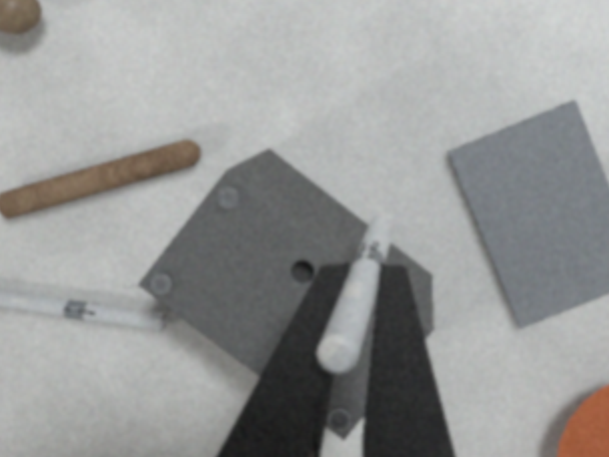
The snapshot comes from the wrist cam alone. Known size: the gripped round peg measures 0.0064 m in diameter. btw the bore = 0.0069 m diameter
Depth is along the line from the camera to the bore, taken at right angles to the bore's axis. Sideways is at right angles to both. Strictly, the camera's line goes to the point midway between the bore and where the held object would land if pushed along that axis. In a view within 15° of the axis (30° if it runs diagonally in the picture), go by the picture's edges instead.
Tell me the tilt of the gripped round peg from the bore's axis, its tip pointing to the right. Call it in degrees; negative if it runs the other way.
0
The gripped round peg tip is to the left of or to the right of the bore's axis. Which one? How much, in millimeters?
Right, 14.3 mm
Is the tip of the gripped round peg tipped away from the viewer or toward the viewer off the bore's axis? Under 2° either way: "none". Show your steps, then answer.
If it were straight, the gripped round peg would be seen about 14° from end-on
It's seen about 17° from end-on
Its back end leans 17 - 14 = 3° away from the viewer, so its tip points toward the viewer
Answer: Toward
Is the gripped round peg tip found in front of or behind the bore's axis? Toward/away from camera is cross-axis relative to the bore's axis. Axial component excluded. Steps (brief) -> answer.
Tip at (382, 223), bore at (302, 271)
Gap along the axis ≈ 14.8 mm
Pushed straight in, it lands at (385, 211)
Its miss has a component of 89.1 px toward the viewer
Scale that way ≈ 3.45 px/mm
Offset = 89.1 / 3.45 = 25.8 mm
Answer: In front
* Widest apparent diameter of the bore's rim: 24 px
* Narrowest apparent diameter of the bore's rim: 24 px
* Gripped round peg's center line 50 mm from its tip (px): (356, 301)
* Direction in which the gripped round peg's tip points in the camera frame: [0.03, -0.12, 0.99]
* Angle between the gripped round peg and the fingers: 19°
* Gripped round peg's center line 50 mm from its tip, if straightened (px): (365, 286)
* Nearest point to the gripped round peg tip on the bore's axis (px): (292, 288)
